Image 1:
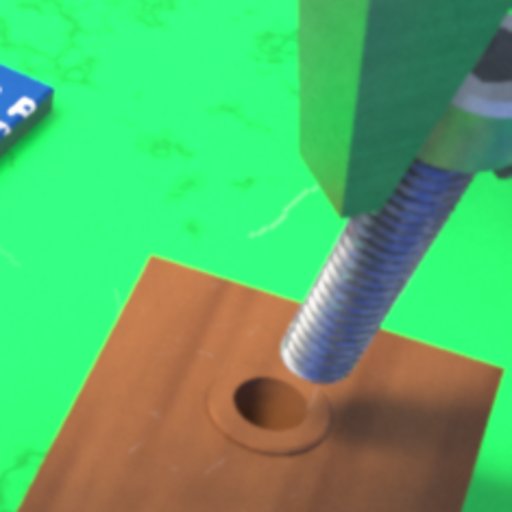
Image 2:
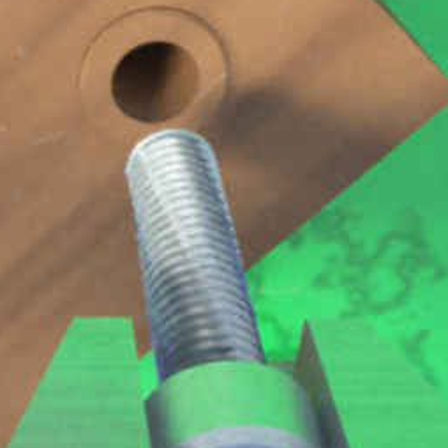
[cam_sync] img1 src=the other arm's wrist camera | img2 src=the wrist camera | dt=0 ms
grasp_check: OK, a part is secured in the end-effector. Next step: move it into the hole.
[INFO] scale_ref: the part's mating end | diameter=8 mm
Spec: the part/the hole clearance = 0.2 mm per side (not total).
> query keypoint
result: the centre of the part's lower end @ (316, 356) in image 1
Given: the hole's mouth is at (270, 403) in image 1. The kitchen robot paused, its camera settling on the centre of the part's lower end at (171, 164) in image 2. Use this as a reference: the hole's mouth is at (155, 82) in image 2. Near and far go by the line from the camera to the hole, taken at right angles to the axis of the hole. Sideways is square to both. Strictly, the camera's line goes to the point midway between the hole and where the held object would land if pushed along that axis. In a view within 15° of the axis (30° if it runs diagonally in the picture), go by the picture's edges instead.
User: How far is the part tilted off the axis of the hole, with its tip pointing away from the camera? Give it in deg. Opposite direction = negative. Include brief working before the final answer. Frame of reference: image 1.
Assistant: If it were straight, the part would be seen about 49° from end-on
It's seen about 43° from end-on
Its tail end leans 49 - 43 = 6° toward the camera, so its tip points away from the camera
So: 6
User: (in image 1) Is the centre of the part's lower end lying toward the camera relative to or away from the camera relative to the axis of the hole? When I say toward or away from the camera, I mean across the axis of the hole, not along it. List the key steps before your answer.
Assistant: Image 1: tip at (316, 356), hole at (270, 403)
Image 2: tip at (171, 164), hole at (155, 82)
Let g be the gap along the axis, d the offset away from image 1's camera, and s the offset to the right in image 1
s ≈ 2.3 mm
In image 1 it looks 6.1 mm out along the axis: 0.73 g + 0.68 d - 0.01 s = 6.1
In image 2 it looks -1.1 mm across the axis (right is positive): 0.92 d + 0.39 s = -1.1
Solving: g = 10.4 mm, d = -2.2 mm
So: toward
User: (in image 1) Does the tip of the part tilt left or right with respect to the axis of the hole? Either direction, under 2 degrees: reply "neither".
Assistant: left
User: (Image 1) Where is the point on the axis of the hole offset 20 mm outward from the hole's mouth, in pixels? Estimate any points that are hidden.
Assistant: (332, 266)
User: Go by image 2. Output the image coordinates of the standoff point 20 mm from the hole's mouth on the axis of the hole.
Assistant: (191, 183)
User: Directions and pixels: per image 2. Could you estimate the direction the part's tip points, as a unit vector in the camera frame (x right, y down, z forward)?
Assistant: [0.00, -0.61, 0.79]
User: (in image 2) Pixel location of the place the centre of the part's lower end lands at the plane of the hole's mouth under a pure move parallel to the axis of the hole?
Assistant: (153, 114)
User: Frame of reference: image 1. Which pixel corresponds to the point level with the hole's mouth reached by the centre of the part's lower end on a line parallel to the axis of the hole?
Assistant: (284, 423)
